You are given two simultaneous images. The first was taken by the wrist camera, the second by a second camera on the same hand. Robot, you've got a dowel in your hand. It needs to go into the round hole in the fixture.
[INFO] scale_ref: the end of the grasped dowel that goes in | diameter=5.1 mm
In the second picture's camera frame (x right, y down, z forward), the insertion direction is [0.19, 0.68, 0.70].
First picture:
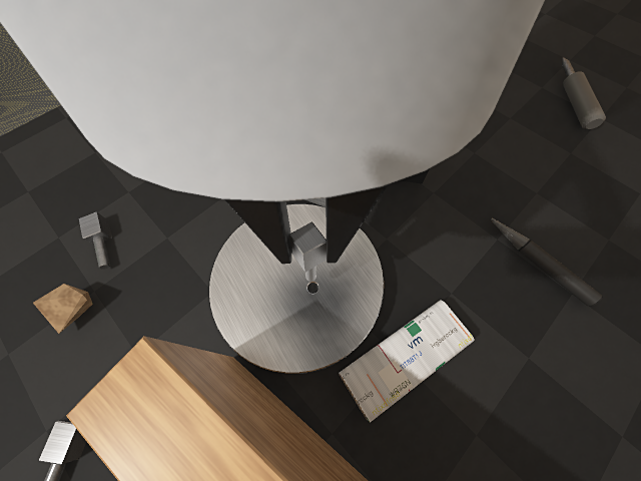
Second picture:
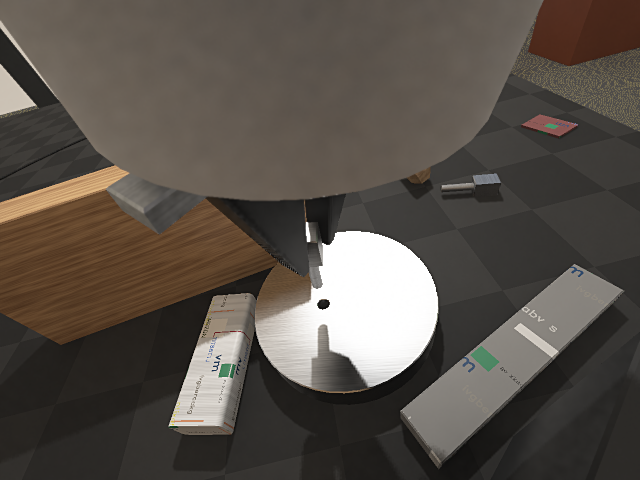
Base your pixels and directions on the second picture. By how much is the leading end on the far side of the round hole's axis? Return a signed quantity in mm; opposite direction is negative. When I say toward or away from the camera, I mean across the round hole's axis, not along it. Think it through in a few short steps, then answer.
The second picture: leading end at (317, 284), round hole at (323, 303)
The first picture: leading end at (311, 276), round hole at (312, 287)
Let g be the gap along the axis, d the offset away from the second picture's camera, and s the offset to the right in the second picture
s ≈ 0.5 mm
In the second picture it looks 9.3 mm out along the axis: 0.56 g + 0.83 d = 9.3
In the first picture it looks 5.3 mm out along the axis: 0.28 g - 0.65 d + 0.71 s = 5.3
Solving: g = 17.0 mm, d = -0.3 mm
=> -0.3
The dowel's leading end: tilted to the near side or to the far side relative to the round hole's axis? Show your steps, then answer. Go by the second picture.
If it were straight, the dowel would be seen about 38° from end-on
It's seen about 33° from end-on
Its top leans 38 - 33 = 5° to the near side, so its leading end points to the far side
=> far side
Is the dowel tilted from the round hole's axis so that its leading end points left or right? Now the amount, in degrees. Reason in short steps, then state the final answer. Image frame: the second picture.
Leading end at (317, 284)
20 mm back along its center line: (310, 259)
If it were straight, that would be at (307, 257)
The difference has a component of 2.0 px right
At about 2.37 px/mm, that's 2.0 / 2.37 = 0.8 mm
Its top leans asin(0.8 / 20) = 2° that way, so its leading end points left
=> left, 2 degrees
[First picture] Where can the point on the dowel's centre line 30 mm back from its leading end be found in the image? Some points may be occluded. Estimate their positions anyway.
(308, 246)
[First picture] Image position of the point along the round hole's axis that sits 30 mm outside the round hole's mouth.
(310, 268)
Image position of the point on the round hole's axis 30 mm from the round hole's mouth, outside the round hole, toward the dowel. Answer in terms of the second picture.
(310, 267)
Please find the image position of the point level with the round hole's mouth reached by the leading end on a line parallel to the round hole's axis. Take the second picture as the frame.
(324, 304)
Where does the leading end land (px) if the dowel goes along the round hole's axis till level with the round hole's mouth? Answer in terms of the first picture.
(312, 286)
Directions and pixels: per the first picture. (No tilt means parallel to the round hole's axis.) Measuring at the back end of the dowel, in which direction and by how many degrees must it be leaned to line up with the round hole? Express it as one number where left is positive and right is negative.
+2°
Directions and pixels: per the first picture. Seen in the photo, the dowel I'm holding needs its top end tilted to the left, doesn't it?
Yes
